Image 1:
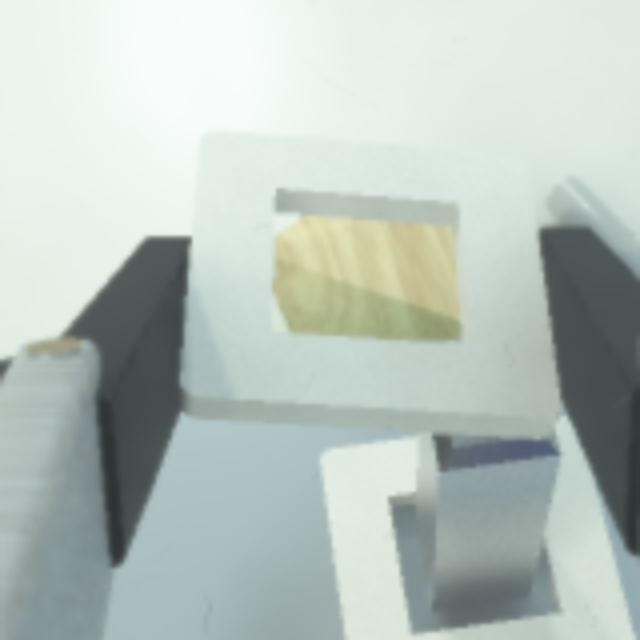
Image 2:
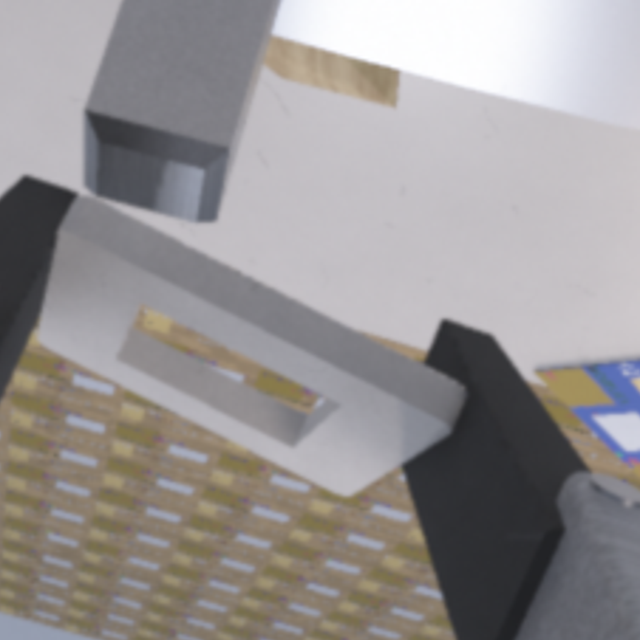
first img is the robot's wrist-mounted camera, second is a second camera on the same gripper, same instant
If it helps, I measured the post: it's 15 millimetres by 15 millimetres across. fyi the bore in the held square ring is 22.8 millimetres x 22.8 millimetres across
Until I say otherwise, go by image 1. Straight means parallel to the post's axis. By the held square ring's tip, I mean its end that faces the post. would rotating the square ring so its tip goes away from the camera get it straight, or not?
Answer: yes

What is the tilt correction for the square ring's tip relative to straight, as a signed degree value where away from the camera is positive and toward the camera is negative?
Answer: +8°

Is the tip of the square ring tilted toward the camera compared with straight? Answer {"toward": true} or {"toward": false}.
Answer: {"toward": true}

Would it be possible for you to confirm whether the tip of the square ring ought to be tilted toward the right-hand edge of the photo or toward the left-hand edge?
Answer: It ought to be tilted toward the right-hand edge.

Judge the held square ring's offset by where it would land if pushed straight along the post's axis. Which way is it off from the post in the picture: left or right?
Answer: Left

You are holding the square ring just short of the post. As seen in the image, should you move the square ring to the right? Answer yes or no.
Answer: Yes

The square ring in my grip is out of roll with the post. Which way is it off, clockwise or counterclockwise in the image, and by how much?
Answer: Clockwise, by 7°.

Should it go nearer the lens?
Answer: Yes

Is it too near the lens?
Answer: No

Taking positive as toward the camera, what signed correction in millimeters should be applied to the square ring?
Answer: +10.0 mm
